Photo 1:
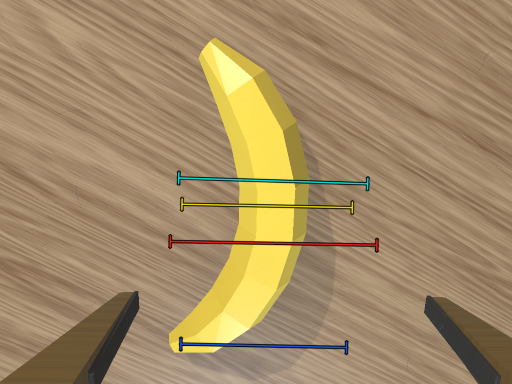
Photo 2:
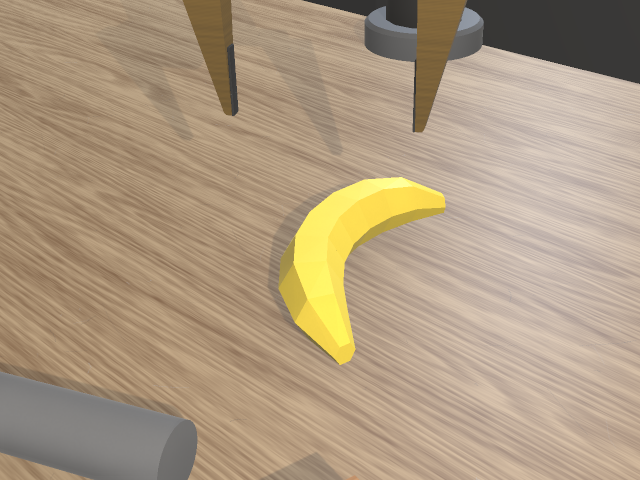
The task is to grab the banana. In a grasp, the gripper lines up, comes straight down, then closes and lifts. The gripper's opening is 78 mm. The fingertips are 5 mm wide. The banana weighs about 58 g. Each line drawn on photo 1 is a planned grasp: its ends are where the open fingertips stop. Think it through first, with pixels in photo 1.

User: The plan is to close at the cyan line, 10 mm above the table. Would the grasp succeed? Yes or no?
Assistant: Open fingertips: [178, 178] and [367, 183]
Way in: clear.
The fingers overlap it by 15 mm from their tips.
Width at the pads: 28 mm
Once gripped, the pads press on it about 5° from head-on.
Weight: about 58 g
Center of mass: [251, 224], 20 mm horizontally from the middle of where it's gripped
The pads can hold that.
Answer: Yes
